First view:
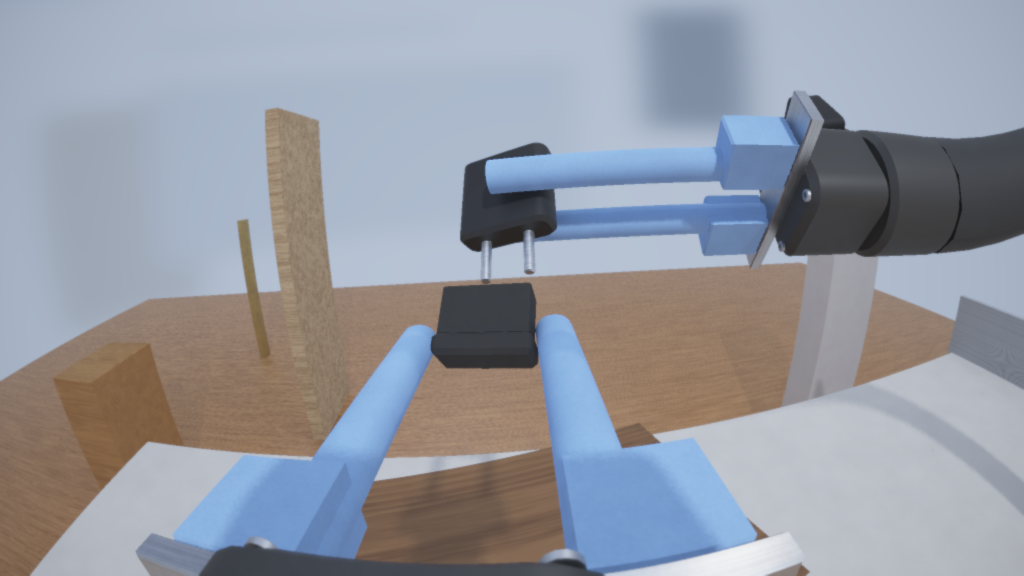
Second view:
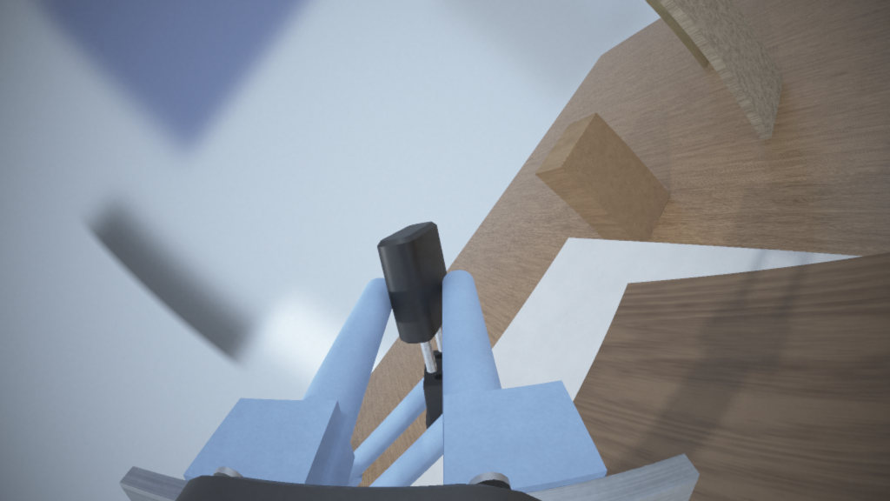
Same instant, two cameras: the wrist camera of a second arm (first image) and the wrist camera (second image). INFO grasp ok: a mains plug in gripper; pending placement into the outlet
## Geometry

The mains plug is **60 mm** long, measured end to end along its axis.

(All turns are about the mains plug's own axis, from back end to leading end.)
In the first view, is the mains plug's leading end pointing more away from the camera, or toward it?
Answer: toward
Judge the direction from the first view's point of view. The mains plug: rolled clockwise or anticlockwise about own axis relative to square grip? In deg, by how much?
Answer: anticlockwise, 14 deg
